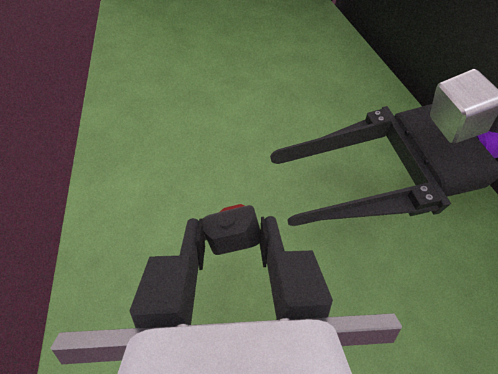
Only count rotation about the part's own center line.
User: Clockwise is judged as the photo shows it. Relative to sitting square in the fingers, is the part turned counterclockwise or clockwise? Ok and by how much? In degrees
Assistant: 15° counterclockwise
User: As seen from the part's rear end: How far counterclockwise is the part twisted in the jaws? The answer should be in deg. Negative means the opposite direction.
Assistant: +15
